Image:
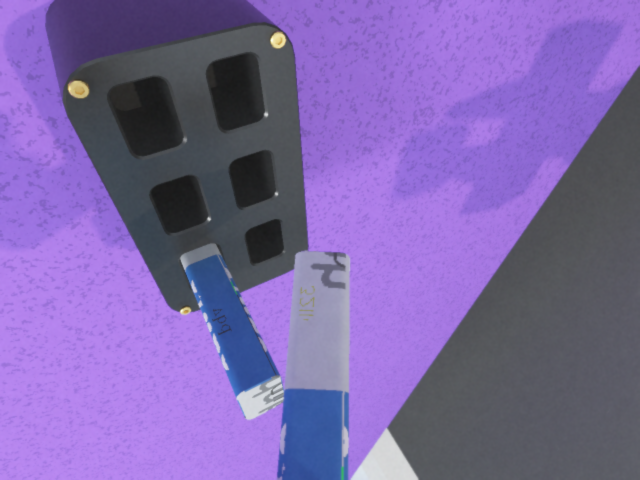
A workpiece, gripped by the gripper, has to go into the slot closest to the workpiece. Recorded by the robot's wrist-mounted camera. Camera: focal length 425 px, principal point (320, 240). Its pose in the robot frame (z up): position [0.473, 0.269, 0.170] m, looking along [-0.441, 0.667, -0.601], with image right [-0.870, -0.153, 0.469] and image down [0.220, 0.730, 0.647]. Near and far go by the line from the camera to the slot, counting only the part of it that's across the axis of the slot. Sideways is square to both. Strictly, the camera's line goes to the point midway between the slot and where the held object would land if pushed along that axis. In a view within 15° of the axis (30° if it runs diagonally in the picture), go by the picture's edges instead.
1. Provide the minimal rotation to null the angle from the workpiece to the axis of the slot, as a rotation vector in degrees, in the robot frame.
[16, -28, 0]

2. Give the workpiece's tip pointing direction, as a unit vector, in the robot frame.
[-0.46, -0.27, -0.85]

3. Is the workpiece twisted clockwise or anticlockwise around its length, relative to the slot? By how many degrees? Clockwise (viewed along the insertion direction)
0 deg

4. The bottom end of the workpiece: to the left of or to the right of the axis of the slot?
right

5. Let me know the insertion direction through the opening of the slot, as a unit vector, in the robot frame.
[0.00, 0.00, -1.00]

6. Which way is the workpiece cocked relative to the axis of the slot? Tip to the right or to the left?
right

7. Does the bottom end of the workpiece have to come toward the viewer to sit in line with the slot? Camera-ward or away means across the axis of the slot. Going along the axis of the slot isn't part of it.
no

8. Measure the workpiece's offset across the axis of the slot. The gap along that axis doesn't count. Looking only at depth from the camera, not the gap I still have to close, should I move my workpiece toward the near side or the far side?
Toward the far side.

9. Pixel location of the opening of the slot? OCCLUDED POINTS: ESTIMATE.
(254, 181)

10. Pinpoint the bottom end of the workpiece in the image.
(322, 269)

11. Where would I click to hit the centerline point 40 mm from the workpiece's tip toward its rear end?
(315, 424)

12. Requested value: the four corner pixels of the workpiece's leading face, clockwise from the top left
(295, 249), (350, 251), (345, 287), (297, 285)

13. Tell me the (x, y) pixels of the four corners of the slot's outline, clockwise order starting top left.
(228, 163), (271, 149), (277, 197), (239, 211)

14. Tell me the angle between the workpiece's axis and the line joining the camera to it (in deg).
62 deg

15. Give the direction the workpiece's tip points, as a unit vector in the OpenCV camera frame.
[0.04, -0.85, 0.53]

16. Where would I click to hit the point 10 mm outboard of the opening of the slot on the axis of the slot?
(265, 197)

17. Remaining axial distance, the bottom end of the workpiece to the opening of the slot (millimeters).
49.3 mm

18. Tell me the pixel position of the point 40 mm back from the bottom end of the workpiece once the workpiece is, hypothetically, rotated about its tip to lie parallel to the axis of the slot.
(407, 394)

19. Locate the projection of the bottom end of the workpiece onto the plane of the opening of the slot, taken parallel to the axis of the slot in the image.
(255, 172)
